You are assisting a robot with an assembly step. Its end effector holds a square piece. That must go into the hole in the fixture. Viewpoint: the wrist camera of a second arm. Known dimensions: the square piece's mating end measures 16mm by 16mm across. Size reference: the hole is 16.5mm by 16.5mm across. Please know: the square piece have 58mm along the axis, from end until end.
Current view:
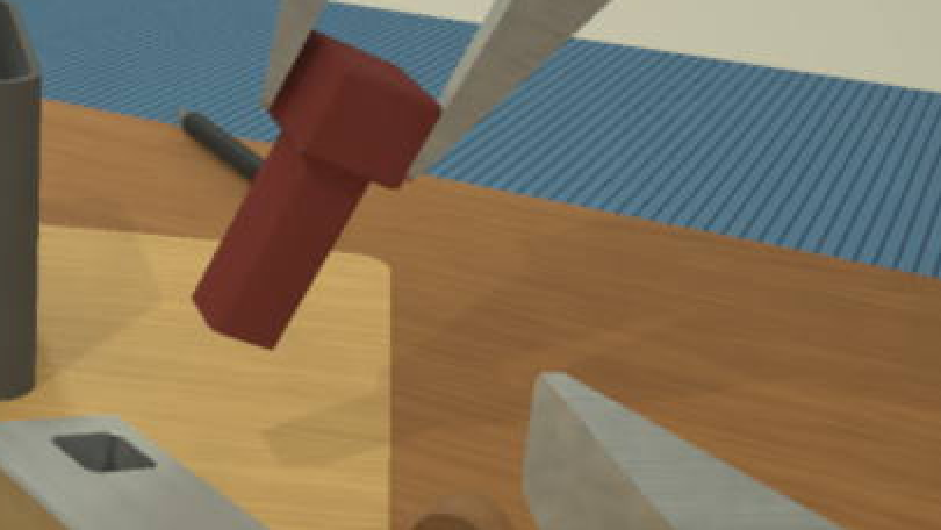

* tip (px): x=232, y=322
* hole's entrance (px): x=104, y=451
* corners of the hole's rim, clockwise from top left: x=46, y=436, x=115, y=431, x=162, y=466, x=91, y=473
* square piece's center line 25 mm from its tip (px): x=291, y=217

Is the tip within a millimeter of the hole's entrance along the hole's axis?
no
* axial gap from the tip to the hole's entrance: 22 mm
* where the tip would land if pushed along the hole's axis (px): x=209, y=422

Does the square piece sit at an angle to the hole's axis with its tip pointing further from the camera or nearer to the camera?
further

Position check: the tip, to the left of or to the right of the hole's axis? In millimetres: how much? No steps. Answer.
19 mm right

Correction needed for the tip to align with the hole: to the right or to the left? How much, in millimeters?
19 mm left

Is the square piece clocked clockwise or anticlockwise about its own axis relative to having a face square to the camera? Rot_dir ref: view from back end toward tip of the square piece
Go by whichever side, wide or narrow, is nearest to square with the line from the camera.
anticlockwise

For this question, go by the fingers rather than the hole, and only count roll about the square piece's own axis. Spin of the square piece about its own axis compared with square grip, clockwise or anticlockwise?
anticlockwise

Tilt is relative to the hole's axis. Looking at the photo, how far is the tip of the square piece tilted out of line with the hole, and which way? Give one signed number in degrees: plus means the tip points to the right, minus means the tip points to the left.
-15°

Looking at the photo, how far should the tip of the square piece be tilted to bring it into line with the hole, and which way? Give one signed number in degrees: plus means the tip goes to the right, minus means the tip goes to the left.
15°

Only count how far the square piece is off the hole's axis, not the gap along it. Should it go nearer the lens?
Yes

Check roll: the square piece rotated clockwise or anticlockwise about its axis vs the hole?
clockwise
